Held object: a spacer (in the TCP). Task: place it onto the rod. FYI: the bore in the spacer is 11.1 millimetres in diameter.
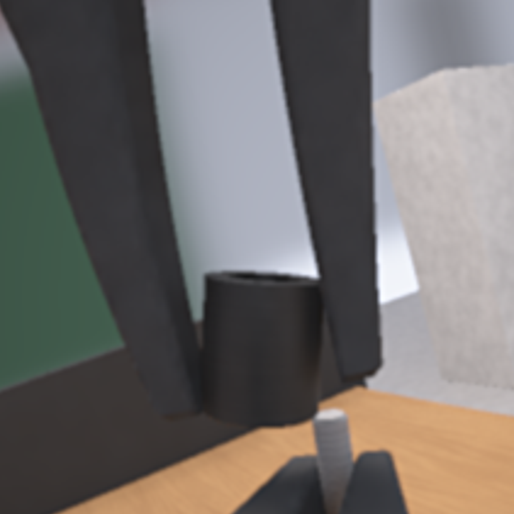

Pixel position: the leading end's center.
x=260, y=410
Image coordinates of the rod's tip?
x=329, y=414
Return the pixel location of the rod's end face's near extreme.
x=330, y=419
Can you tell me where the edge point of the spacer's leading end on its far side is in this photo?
x=260, y=393
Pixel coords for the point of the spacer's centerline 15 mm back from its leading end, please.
x=263, y=312
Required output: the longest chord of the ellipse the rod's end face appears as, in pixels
28
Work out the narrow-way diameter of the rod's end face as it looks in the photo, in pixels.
9
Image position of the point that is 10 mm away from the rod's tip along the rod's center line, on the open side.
x=321, y=355
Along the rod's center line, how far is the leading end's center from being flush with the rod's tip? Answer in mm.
4 mm
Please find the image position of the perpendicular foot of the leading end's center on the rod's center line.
x=325, y=390
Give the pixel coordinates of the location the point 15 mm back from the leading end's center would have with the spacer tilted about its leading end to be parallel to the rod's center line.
x=245, y=313
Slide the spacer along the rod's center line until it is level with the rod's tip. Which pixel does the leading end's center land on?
x=264, y=435
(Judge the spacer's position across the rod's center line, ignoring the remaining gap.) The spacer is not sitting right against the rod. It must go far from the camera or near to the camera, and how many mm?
Far from the camera, by 5 mm.
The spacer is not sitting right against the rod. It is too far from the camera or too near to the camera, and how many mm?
Too near to the camera, by 5 mm.
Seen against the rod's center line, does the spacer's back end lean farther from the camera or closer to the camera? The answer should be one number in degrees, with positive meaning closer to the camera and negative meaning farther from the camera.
0
